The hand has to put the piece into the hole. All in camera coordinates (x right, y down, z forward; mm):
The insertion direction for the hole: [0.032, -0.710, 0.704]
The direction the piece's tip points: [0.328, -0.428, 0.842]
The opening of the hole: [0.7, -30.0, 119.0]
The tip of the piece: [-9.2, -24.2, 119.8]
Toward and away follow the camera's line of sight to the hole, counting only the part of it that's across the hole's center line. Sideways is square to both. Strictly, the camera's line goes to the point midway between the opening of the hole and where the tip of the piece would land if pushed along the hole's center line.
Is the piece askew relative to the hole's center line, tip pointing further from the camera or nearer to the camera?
Further

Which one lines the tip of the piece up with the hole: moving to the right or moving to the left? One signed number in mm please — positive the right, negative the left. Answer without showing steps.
+9.1

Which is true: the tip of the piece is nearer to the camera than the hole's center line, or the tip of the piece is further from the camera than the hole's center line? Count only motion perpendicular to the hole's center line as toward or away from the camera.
Further

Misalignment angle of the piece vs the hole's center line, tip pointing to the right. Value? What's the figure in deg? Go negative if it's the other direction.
+19
